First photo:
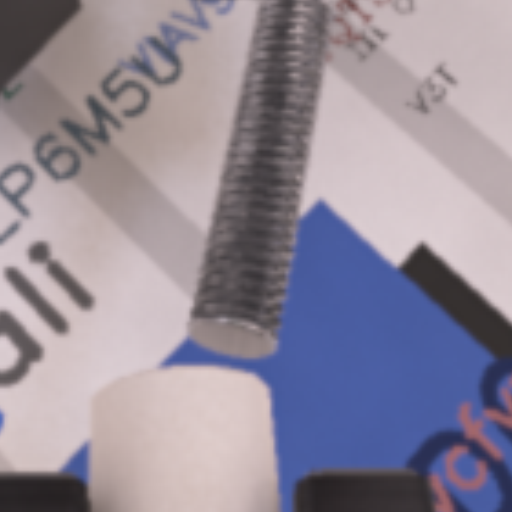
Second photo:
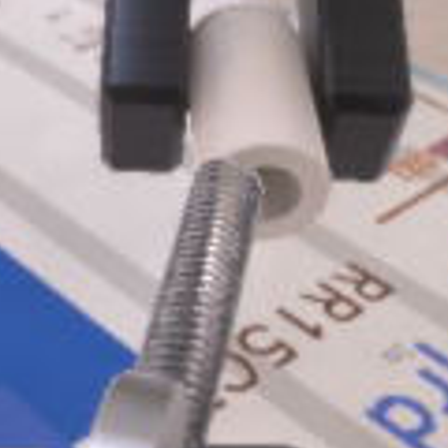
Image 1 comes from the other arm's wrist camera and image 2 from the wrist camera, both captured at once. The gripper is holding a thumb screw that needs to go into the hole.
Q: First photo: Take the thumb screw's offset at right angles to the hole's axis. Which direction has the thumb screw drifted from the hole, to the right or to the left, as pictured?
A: It has drifted to the right.
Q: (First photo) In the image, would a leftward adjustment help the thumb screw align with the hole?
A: Yes
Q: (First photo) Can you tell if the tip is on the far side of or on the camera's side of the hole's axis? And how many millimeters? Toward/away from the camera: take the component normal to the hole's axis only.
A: Camera's side, 4 mm
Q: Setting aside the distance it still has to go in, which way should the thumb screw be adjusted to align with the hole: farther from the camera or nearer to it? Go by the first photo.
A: Farther
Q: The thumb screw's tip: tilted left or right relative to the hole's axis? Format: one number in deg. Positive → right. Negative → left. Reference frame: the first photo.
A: -15.5
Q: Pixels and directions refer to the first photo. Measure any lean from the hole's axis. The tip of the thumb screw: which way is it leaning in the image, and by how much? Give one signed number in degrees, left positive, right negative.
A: 15.5°
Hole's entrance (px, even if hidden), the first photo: (179, 395)
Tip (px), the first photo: (231, 341)
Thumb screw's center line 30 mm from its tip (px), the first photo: (288, 48)
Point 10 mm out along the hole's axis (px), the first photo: (173, 283)
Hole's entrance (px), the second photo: (264, 194)
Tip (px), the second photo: (229, 184)
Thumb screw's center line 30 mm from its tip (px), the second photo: (168, 408)
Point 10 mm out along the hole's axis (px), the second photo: (275, 260)
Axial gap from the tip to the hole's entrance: 3 mm
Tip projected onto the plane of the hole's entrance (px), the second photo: (227, 166)
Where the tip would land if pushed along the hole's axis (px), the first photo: (233, 375)
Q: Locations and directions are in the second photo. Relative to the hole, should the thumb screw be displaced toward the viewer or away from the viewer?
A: Away from the viewer
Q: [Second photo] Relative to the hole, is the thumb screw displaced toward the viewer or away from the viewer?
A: Toward the viewer
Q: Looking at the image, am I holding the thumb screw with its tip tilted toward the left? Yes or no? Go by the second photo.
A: No
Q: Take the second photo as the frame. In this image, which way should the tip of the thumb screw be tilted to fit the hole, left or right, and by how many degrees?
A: Left, 15.1 degrees
